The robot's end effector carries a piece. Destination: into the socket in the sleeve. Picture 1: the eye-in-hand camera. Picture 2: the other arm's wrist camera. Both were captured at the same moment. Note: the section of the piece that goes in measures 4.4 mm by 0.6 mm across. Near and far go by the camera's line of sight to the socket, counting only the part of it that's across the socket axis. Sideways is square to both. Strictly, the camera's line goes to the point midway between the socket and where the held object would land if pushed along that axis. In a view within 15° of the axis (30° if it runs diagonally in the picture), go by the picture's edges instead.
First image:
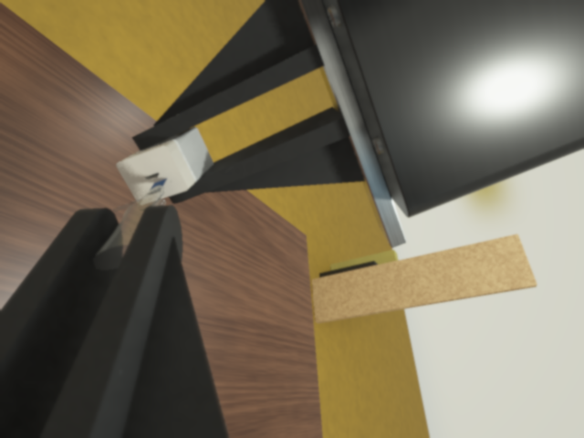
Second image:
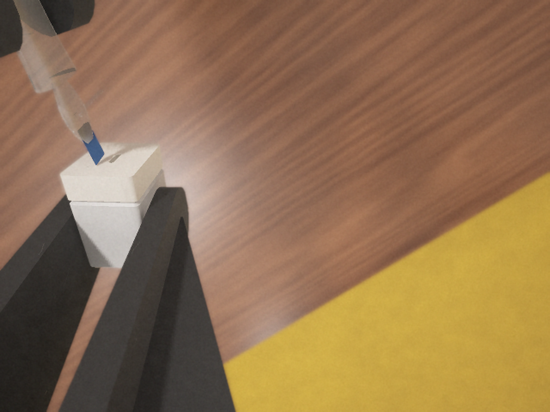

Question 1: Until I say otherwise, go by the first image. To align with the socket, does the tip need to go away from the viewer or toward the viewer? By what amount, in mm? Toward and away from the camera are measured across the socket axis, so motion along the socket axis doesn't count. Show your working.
The first image: tip at (161, 181), socket at (151, 176)
The second image: tip at (99, 159), socket at (114, 157)
Let g be the gap along the axis, d the offset away from the first image's camera, and s the offset downward in the first image
s ≈ 2.6 mm
In the first image it looks -1.2 mm out along the axis: 0.58 g + 0.81 d - 0.02 s = -1.2
In the second image it looks 0.1 mm out along the axis: 0.93 g + 0.35 d + 0.08 s = 0.1
Solving: g = 0.6 mm, d = -1.8 mm
=> away, 1.8 mm

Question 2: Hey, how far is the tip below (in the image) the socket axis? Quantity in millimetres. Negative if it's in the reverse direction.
2.6

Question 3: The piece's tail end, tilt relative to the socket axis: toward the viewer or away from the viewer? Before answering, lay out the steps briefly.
Tip at (161, 181)
30 mm back along its center line: (129, 235)
If it were straight, that would be at (99, 230)
The difference has a component of 15.5 px toward the viewer
At about 3.44 px/mm, that's 15.5 / 3.44 = 4.5 mm
Its tail end leans asin(4.5 / 30) = 9° that way, so its tip points away from the viewer
=> toward

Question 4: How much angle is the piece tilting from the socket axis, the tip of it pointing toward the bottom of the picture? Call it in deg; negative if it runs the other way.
-9
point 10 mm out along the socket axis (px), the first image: (134, 189)
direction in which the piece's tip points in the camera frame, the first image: [-0.07, -0.49, 0.87]
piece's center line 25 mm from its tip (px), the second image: (30, 29)
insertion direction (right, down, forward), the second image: [-0.02, 0.86, 0.51]
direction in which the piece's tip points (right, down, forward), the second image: [0.10, 0.75, 0.66]
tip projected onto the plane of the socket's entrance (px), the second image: (99, 162)
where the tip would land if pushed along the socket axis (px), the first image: (162, 180)

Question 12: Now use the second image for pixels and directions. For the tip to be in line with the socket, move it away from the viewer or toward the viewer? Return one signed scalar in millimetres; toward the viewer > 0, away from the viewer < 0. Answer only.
-1.1

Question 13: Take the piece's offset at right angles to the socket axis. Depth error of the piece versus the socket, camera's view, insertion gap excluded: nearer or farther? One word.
nearer

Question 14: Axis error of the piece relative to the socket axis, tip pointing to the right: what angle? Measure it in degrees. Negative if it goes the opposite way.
11
